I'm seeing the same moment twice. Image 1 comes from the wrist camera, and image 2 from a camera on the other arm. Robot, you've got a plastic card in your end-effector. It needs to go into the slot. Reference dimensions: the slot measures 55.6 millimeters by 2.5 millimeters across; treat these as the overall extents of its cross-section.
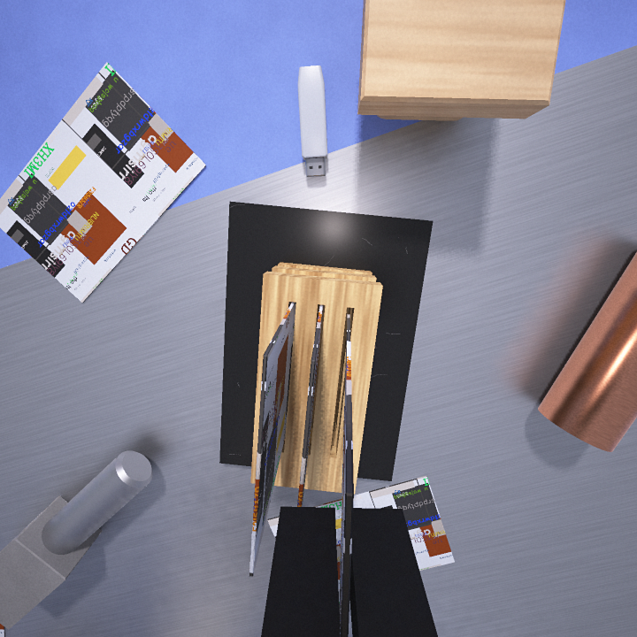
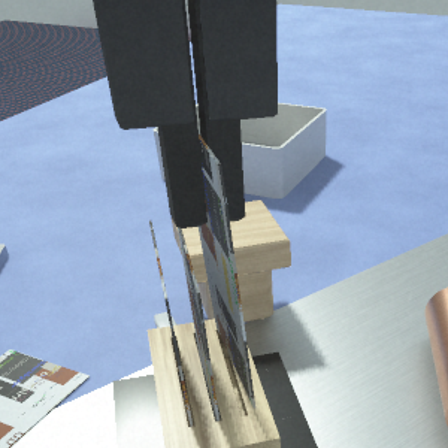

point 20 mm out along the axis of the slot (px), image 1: (342, 413)
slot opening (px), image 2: (230, 369)
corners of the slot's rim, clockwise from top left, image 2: (215, 329), (221, 328), (248, 415), (241, 416)
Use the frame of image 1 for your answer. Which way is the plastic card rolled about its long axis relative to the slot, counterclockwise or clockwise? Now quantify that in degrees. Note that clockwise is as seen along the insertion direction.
5° counterclockwise
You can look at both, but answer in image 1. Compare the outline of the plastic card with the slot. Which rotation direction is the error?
Counterclockwise
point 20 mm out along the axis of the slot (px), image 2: (225, 327)
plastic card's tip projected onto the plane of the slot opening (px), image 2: (235, 369)
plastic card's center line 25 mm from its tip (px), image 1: (345, 430)
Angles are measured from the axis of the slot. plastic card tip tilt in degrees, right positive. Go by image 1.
2
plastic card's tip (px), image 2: (234, 364)
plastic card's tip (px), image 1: (346, 392)
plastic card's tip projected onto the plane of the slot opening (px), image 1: (345, 389)
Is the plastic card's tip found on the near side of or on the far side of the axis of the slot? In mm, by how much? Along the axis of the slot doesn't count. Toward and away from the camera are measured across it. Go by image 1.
1 mm to the far side
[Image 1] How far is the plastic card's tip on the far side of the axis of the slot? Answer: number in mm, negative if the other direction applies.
+1
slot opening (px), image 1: (341, 386)
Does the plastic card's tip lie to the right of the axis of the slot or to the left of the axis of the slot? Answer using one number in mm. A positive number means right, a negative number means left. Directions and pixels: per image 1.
+1
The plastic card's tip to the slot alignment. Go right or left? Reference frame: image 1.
left
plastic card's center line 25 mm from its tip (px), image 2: (225, 310)
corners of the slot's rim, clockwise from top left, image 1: (346, 307), (354, 308), (336, 458), (329, 457)
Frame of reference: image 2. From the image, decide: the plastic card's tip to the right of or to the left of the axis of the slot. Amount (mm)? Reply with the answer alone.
2 mm right
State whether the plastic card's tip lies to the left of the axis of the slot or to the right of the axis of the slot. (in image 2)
right
